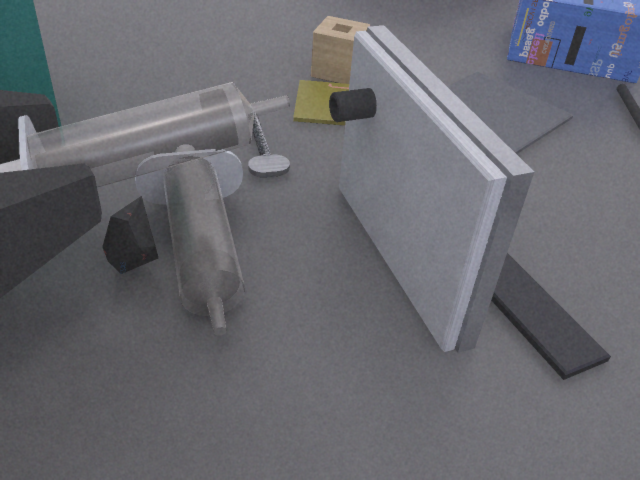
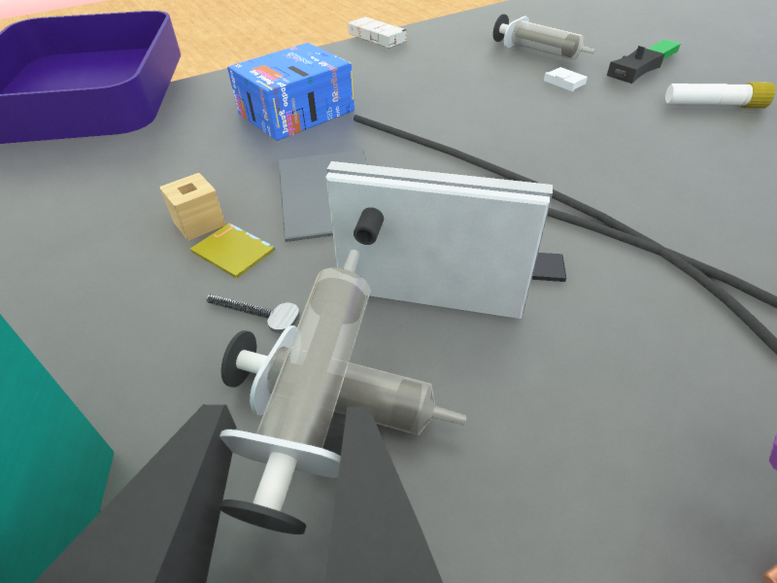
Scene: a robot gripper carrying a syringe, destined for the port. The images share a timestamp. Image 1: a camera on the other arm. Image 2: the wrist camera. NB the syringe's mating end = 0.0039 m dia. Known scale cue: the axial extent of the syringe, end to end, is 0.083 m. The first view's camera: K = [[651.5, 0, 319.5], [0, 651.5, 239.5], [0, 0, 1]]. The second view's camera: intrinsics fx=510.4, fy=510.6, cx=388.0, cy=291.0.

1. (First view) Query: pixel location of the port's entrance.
[333, 107]
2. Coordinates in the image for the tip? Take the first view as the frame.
[288, 101]
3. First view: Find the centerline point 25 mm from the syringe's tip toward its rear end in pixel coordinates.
[198, 125]
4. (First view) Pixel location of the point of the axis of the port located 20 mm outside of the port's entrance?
[265, 116]
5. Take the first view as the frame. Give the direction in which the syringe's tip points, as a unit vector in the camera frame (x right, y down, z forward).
[0.94, -0.30, 0.19]
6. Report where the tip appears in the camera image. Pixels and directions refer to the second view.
[354, 252]
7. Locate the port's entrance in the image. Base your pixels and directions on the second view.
[364, 236]
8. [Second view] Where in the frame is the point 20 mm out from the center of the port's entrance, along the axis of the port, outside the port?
[348, 274]
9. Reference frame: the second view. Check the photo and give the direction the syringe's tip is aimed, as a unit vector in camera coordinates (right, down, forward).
[0.22, -0.79, 0.56]
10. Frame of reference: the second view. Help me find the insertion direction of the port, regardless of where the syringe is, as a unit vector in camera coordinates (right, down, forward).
[0.23, -0.69, 0.69]
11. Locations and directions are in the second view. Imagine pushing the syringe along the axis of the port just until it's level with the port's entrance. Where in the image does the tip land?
[365, 226]
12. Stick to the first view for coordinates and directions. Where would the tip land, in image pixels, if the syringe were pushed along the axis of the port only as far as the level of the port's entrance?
[335, 95]
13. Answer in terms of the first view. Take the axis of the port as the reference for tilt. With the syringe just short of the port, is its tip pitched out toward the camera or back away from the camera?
Out toward the camera
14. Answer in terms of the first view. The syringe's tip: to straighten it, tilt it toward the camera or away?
Away, by 5°.
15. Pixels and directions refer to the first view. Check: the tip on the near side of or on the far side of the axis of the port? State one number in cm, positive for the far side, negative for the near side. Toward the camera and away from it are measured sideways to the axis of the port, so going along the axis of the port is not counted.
-0.28
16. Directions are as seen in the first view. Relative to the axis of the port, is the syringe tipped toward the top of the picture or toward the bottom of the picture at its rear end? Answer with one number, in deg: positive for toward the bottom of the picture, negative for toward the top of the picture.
8
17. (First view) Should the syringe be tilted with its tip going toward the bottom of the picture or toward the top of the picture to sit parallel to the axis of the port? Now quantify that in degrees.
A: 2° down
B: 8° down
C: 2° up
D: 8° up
B
